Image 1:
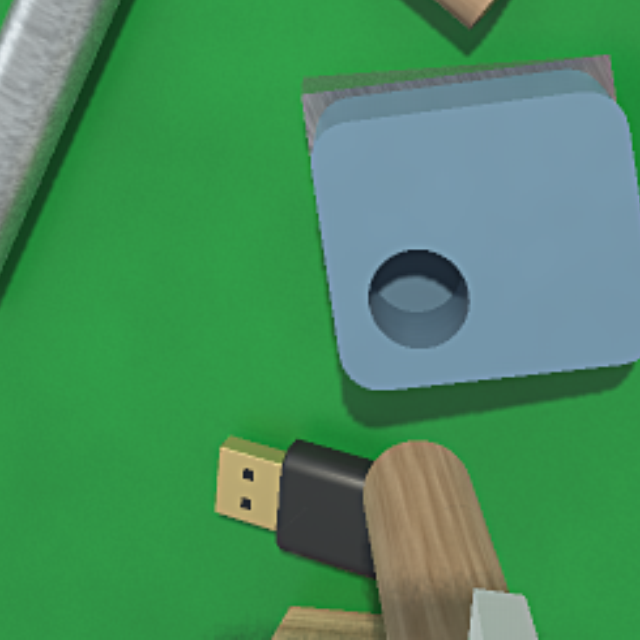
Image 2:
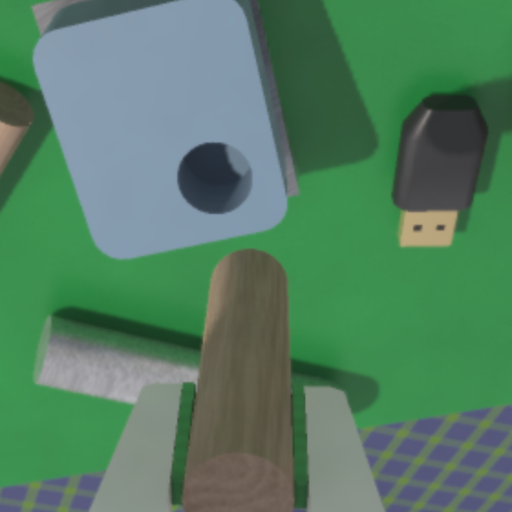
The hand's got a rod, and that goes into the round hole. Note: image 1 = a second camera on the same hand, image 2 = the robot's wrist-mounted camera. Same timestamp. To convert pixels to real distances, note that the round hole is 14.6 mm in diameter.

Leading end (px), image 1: [417, 494]
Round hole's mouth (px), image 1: [418, 299]
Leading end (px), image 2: [249, 285]
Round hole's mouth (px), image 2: [214, 178]
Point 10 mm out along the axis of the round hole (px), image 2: [212, 199]
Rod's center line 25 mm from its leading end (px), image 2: [245, 352]
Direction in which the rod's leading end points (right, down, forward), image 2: [0.01, -0.50, 0.87]
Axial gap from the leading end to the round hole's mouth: 41.9 mm
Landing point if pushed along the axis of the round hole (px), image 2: [253, 183]
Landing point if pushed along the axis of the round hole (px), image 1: [408, 348]

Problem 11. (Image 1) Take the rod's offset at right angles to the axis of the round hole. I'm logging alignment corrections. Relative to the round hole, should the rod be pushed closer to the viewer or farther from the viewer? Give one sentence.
It should be pushed closer to the viewer.

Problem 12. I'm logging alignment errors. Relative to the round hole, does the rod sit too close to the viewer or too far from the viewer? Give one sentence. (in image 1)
It sits too far from the viewer.

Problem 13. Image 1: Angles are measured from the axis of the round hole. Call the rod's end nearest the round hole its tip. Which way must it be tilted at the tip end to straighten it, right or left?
right

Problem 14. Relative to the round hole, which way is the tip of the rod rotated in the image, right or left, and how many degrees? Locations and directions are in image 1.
Left, 6 degrees

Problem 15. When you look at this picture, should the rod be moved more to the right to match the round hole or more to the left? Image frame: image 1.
right

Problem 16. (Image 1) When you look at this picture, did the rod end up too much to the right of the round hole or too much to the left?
left

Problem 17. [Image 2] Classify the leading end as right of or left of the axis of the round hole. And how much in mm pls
7.4 mm right
